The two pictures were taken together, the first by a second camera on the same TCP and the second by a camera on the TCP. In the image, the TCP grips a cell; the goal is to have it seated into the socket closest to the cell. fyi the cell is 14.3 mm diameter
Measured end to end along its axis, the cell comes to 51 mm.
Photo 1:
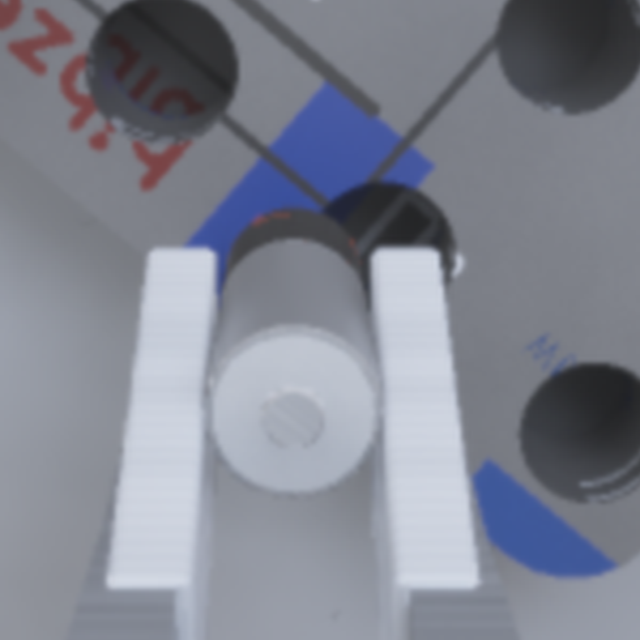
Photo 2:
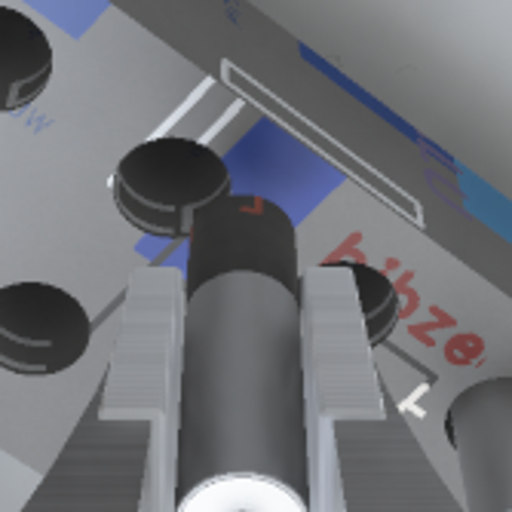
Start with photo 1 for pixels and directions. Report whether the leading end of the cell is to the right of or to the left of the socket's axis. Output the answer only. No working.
Left
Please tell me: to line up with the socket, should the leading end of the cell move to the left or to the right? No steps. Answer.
Right
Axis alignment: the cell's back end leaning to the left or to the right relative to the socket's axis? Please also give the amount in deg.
0°
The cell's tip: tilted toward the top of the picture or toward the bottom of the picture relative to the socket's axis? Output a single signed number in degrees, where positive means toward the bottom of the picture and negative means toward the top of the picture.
-1
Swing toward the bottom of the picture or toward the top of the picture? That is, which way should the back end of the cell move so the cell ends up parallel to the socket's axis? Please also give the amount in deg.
Up, 1°
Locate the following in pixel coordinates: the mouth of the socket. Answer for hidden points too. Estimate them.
(381, 255)
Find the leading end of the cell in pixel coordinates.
(293, 272)
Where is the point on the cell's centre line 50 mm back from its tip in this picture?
(293, 414)
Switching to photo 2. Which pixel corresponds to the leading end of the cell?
(242, 238)
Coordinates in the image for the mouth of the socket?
(172, 188)
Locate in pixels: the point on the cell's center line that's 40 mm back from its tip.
(242, 457)
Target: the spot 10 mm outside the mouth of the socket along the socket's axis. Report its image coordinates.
(169, 232)
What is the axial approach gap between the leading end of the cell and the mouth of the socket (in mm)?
10.9 mm
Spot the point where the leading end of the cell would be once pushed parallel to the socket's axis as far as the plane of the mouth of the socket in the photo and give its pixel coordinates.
(242, 190)
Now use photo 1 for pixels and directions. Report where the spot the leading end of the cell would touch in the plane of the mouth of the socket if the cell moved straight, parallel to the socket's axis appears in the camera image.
(293, 252)
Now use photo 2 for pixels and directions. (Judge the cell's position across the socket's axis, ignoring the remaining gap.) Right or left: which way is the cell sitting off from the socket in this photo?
right
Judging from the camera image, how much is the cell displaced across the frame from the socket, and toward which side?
9.8 mm toward the right
